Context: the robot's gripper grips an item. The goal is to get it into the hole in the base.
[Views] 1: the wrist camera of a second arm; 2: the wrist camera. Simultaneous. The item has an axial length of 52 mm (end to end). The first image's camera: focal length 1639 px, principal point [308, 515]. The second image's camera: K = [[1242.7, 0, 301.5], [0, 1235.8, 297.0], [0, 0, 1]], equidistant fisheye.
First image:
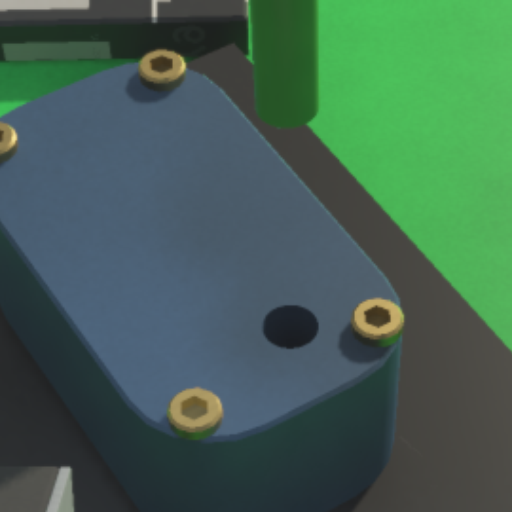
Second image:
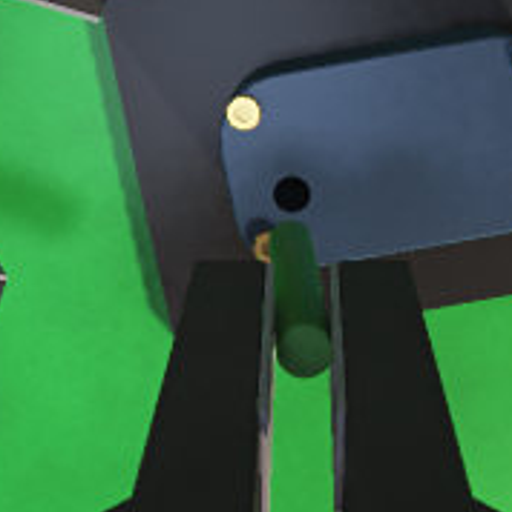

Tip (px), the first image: [287, 108]
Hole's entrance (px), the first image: [290, 326]
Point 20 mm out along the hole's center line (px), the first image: [288, 207]
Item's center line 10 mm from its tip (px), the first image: [284, 27]
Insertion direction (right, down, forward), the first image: [0.00, 0.55, 0.84]
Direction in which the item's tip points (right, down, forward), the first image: [0.01, 0.58, 0.82]
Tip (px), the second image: [290, 240]
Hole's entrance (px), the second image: [292, 194]
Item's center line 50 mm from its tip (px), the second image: [304, 346]
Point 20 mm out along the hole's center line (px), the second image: [291, 219]
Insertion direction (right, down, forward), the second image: [0.00, -0.28, 0.96]
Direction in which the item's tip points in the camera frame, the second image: [-0.04, -0.28, 0.96]
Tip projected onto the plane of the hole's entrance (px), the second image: [291, 194]
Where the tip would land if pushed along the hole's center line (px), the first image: [290, 326]
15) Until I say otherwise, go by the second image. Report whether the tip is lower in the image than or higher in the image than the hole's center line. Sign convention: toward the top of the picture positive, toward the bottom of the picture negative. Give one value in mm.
0.0
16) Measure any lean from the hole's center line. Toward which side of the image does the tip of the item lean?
Left
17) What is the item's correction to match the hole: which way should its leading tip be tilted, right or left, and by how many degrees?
Right, 2 degrees
